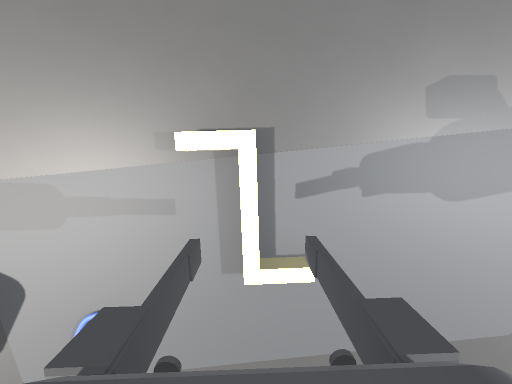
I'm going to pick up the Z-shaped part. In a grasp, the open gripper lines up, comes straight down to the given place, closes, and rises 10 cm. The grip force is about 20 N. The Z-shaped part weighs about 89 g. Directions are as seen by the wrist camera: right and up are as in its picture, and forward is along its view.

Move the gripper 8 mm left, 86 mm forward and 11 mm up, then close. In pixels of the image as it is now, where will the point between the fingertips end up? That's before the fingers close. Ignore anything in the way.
(246, 214)

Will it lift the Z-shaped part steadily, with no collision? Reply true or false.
true

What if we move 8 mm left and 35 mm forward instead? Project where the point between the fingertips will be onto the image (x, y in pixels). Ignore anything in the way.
(243, 236)

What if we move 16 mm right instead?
(280, 248)
